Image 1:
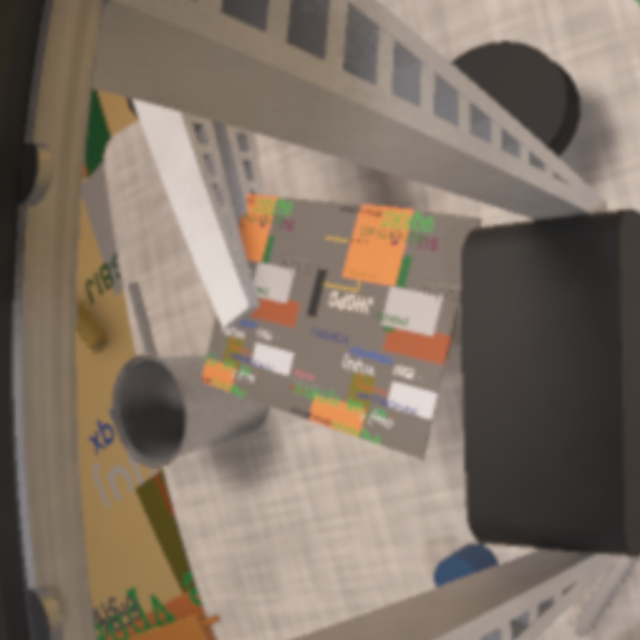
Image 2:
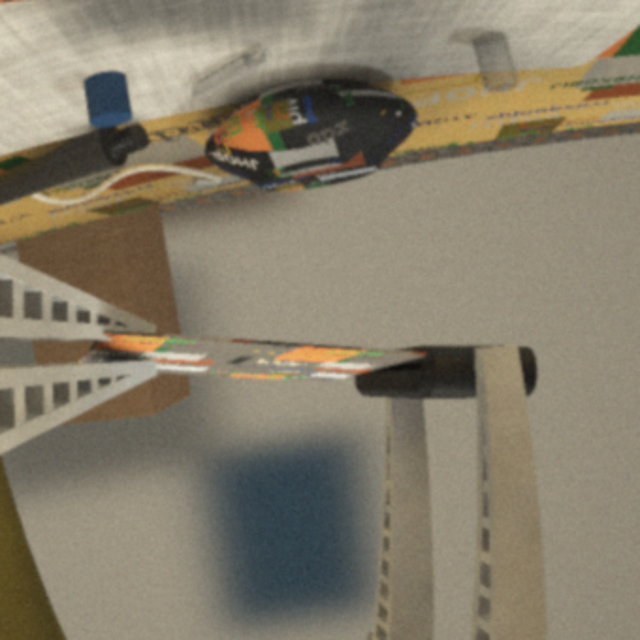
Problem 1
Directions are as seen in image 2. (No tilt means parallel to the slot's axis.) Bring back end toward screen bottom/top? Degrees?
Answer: Toward screen bottom, 2.7°

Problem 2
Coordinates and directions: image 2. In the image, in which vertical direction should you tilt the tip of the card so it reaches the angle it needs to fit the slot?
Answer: Up

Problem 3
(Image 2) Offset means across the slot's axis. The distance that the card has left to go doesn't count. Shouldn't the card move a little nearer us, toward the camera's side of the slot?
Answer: No

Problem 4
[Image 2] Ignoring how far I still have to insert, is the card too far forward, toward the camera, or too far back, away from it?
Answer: It's too far forward.

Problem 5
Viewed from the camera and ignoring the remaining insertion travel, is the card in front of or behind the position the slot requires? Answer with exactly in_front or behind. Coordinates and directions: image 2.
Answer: in_front

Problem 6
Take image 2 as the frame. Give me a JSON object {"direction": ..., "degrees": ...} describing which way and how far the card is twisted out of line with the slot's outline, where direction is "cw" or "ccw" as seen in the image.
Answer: {"direction": "ccw", "degrees": 7.1}

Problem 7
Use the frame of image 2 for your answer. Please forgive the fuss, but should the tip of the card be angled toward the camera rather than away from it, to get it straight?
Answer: Yes

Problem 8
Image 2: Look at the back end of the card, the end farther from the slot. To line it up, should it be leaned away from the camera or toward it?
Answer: Away

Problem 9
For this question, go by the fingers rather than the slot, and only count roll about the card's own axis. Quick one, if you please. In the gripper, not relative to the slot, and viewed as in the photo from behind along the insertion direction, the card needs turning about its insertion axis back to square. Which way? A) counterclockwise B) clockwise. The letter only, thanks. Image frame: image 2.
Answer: B

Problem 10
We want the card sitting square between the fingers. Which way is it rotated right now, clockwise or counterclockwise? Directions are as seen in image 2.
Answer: Right now it's rotated counterclockwise, by 9.5°.
